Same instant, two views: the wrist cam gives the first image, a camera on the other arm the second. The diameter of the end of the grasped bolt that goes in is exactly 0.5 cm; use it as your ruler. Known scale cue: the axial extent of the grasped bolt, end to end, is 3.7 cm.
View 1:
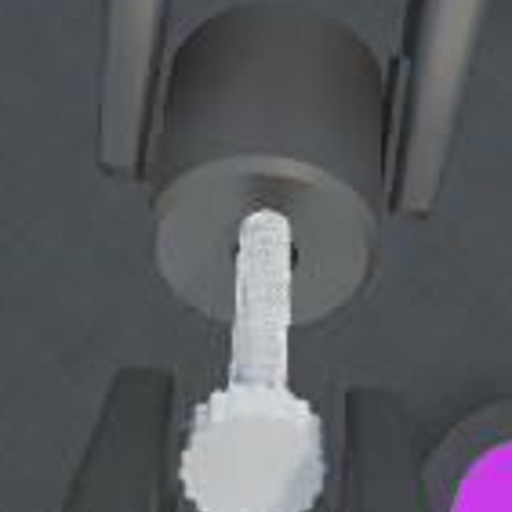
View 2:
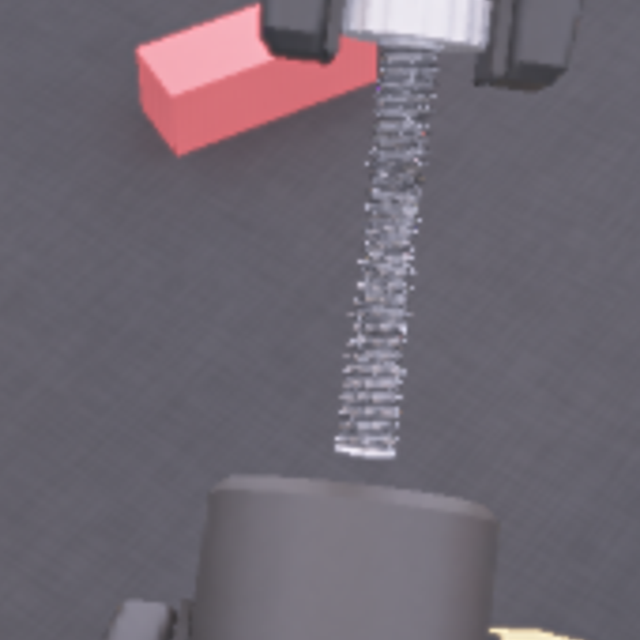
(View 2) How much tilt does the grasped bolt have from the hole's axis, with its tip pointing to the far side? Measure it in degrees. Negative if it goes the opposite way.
11
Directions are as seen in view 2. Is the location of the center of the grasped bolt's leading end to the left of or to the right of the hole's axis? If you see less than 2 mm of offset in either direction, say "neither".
neither
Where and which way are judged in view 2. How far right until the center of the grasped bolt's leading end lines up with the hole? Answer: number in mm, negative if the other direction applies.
-0.8
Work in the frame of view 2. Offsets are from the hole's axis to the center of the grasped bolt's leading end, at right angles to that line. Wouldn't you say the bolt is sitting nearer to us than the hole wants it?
Yes
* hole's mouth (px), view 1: [265, 255]
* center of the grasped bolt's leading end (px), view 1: [265, 231]
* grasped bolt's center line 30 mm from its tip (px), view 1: [255, 421]
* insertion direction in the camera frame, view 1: [0.02, -0.56, 0.83]
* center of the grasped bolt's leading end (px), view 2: [364, 454]
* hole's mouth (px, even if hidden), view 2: [350, 493]
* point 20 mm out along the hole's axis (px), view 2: [377, 251]
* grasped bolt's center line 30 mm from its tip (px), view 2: [407, 76]
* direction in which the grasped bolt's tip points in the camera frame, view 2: [-0.11, 0.99, -0.06]
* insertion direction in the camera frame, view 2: [-0.11, 0.96, -0.25]
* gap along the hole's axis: 2.8 mm
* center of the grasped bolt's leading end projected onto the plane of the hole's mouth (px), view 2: [360, 489]
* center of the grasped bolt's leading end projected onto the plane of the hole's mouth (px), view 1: [267, 212]
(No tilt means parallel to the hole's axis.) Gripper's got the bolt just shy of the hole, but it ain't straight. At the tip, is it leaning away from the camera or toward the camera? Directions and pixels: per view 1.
Away
